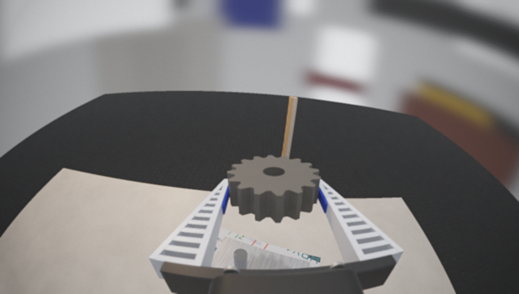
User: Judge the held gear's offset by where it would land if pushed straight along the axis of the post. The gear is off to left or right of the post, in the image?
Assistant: Right
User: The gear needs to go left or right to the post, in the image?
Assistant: Left
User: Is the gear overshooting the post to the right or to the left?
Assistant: right
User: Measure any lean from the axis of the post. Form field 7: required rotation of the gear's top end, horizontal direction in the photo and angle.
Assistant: Right, 4°
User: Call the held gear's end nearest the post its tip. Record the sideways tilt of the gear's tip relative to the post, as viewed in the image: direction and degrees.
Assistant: Right, 4°
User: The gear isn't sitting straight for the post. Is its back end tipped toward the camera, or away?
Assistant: Away
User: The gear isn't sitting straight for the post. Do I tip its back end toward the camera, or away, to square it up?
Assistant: Toward
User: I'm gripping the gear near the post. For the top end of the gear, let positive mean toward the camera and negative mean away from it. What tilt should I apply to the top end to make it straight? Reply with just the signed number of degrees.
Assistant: 10
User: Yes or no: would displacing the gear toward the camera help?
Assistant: Yes
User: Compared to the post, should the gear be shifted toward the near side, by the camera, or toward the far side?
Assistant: Toward the near side, 3.7 mm.
